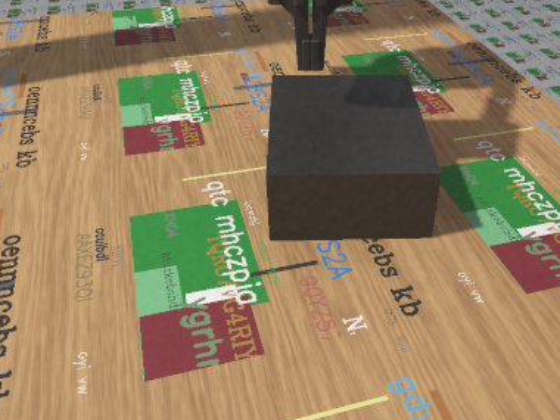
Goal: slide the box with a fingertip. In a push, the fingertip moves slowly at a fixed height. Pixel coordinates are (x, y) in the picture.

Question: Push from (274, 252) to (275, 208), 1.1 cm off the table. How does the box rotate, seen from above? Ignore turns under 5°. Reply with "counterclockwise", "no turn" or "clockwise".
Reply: clockwise

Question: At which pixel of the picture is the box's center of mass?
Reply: (345, 149)

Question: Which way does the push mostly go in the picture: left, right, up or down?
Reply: up
